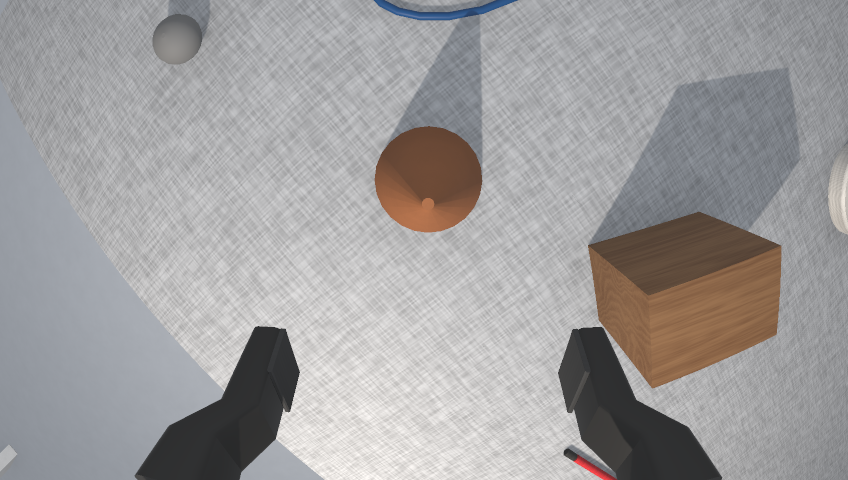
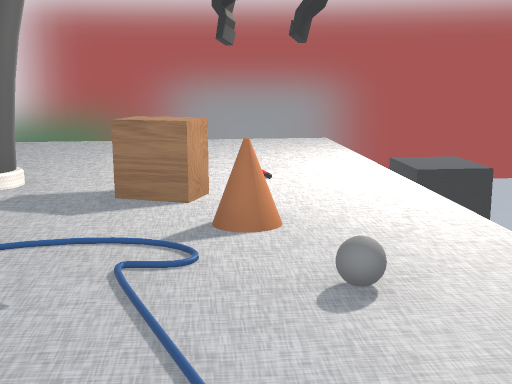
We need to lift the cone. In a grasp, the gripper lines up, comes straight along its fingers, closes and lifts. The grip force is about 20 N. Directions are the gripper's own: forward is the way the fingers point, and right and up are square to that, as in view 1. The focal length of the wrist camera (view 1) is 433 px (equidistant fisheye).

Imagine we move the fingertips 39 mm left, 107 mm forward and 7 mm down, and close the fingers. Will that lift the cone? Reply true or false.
false

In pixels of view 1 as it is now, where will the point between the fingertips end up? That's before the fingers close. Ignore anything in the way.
(347, 188)

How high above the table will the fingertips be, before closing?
73 mm
